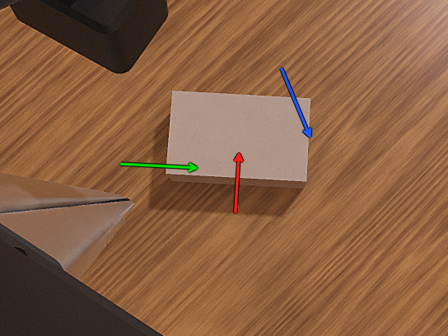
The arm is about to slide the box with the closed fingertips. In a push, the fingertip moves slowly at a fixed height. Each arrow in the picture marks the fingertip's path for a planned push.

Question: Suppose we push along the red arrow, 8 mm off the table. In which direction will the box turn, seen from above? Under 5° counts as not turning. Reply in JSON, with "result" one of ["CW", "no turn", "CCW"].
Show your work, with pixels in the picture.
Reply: The push goes from [235, 212] to [239, 154].
In the picture, it goes mostly up.
The center of mass is at [239, 140].
The push's line passes through the center of mass.
Pushing up, through the center of mass, slides it with almost no turn.
Answer: {"result": "no turn"}
